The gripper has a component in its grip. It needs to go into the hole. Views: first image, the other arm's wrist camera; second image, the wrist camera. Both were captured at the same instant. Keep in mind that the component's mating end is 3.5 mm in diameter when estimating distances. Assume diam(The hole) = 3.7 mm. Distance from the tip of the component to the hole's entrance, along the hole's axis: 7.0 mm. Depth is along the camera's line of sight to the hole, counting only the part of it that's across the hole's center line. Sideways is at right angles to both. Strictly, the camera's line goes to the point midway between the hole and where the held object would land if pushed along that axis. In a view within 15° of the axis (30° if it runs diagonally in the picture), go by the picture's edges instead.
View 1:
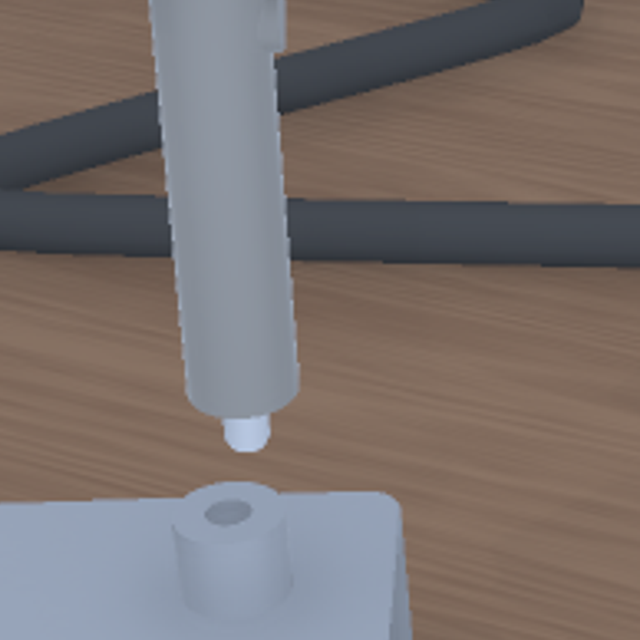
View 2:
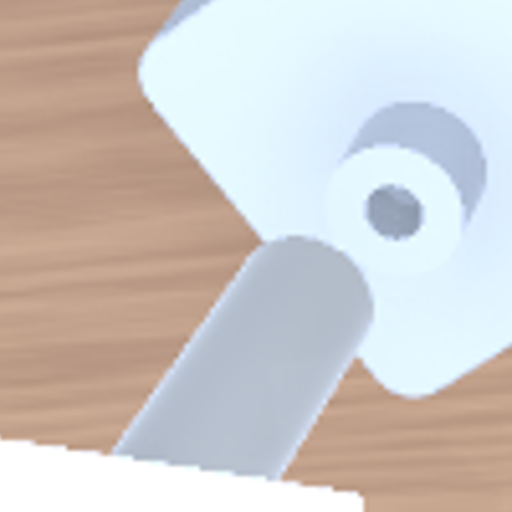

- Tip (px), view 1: (248, 442)
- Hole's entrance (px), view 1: (228, 512)
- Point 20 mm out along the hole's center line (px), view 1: (202, 288)
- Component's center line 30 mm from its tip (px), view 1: (217, 96)
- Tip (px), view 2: (328, 266)
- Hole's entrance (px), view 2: (394, 212)
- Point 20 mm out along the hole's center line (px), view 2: (315, 359)
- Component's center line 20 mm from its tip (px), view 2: (228, 417)
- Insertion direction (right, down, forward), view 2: [0.21, -0.57, 0.79]
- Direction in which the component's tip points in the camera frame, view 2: [0.25, -0.56, 0.79]
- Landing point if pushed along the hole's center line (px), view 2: (355, 217)
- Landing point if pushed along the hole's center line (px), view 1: (256, 519)

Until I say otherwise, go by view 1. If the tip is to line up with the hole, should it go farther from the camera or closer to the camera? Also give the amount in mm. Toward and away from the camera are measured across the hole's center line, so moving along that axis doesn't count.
Farther, 1 mm

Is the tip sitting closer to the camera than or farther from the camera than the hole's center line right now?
Closer

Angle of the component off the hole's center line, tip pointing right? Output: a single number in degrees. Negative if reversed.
-1

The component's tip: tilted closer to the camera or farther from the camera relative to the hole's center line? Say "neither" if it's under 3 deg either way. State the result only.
neither

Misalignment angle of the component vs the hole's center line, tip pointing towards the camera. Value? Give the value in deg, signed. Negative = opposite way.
-2
